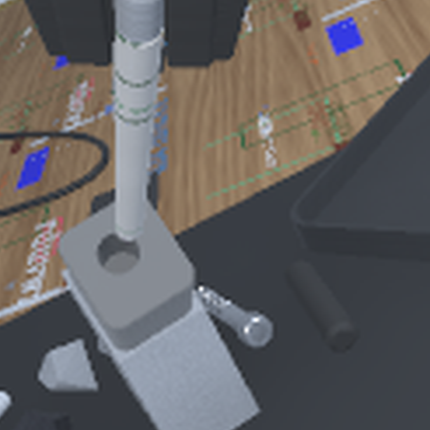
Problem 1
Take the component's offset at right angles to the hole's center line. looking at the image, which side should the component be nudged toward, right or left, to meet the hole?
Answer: left

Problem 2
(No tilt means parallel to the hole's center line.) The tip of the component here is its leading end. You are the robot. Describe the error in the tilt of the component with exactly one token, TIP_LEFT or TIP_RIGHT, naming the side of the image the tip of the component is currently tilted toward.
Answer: TIP_LEFT
